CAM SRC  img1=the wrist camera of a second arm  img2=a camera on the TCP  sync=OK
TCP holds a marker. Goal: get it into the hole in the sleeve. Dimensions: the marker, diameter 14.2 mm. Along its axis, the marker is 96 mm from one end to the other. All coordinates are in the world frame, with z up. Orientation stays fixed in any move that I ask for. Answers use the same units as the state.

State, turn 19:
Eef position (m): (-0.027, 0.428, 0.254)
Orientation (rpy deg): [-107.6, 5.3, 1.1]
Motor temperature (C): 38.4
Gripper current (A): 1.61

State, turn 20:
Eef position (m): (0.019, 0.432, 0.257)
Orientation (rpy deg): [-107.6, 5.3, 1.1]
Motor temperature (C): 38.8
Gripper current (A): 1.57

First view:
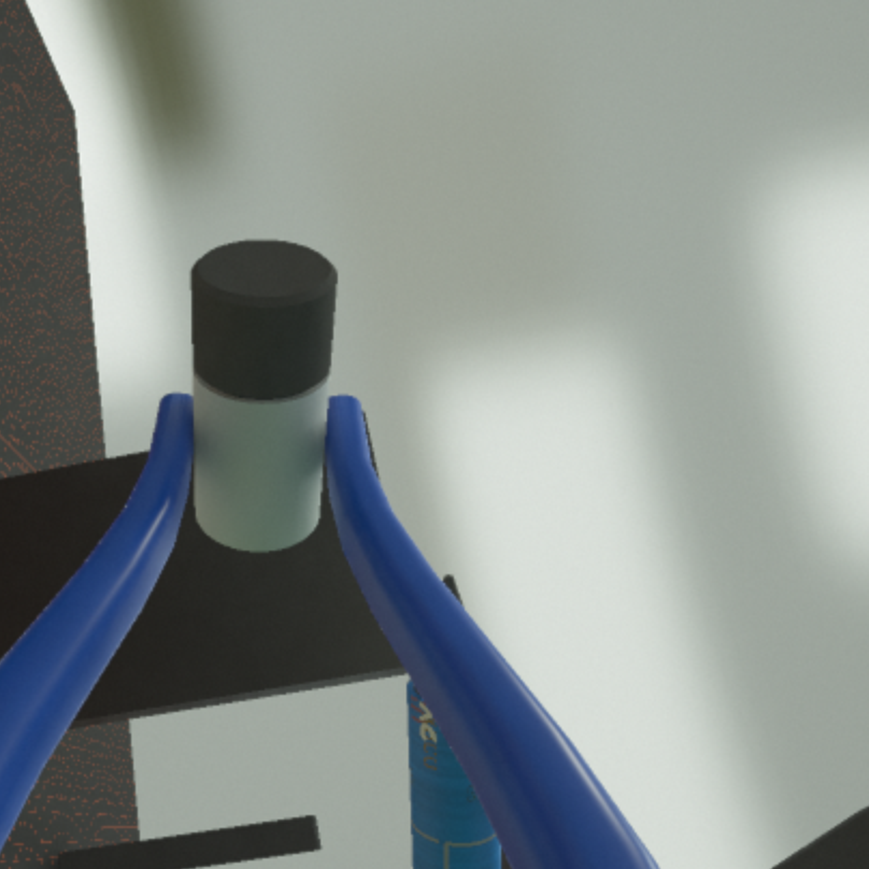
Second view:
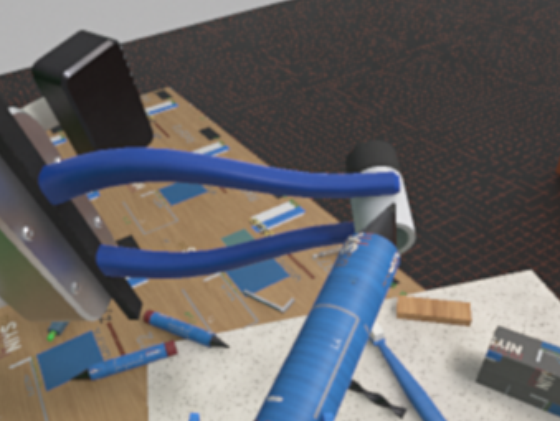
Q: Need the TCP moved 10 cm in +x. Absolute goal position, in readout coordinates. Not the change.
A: (0.119, 0.432, 0.257)
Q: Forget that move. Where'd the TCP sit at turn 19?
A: (-0.027, 0.428, 0.254)
